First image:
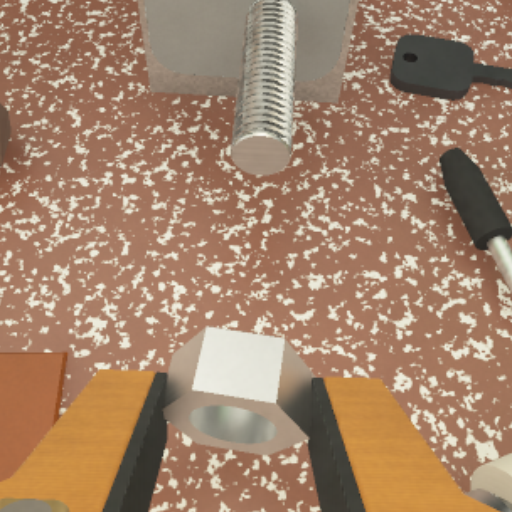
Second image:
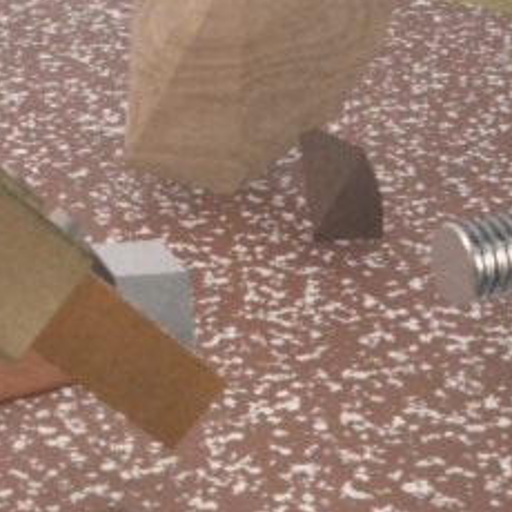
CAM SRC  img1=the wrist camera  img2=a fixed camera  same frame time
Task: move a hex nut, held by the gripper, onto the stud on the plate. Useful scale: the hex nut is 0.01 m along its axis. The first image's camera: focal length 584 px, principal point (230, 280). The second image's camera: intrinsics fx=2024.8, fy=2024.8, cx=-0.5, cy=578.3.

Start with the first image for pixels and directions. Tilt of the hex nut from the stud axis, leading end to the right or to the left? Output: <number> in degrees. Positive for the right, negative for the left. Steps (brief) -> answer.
Leading end at (243, 363)
10 mm back along its center line: (232, 424)
If it were straight, that would be at (238, 427)
The difference has a component of 5.9 px to the left
At about 6.95 px/mm, that's 5.9 / 6.95 = 0.8 mm
Its tail end leans asin(0.8 / 10) = 5° that way, so its leading end points to the right
Answer: 5
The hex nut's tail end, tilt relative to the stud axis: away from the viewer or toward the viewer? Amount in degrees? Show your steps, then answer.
If it were straight, the hex nut would be seen about 67° from end-on
It's seen about 62° from end-on
Its tail end leans 67 - 62 = 5° toward the viewer, so its leading end points away from the viewer
Answer: Toward, 5 deg
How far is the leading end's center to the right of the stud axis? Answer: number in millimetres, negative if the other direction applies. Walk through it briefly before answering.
Leading end at (243, 363), stud at (260, 156)
Gap along the axis ≈ 42.9 mm
Pushed straight on, it lands at (260, 156)
Its miss has a component of 0.0 px to the right
Scale that way ≈ 5.23 px/mm
Offset = 0.0 / 5.23 = 0.0 mm
Answer: 0.0
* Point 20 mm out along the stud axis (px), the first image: (253, 241)
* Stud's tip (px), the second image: (450, 264)
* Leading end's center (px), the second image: (169, 322)
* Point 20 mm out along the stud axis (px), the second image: (322, 291)
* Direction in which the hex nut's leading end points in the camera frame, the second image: [0.96, -0.10, 0.25]
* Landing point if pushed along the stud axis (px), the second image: (450, 265)
